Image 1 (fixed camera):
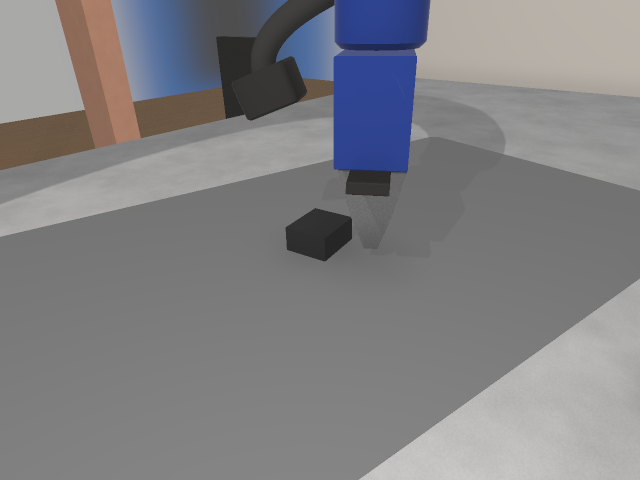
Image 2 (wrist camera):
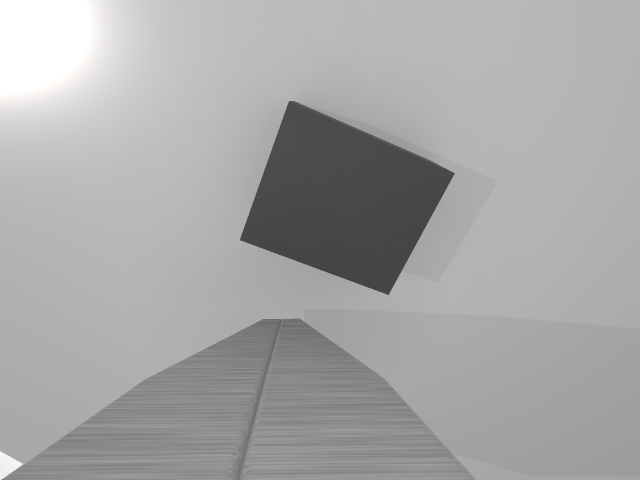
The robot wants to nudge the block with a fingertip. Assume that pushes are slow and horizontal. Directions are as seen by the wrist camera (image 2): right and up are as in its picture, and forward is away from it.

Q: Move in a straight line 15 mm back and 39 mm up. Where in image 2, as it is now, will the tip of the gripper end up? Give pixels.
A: (274, 172)

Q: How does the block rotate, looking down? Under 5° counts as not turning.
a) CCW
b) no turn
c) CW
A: c
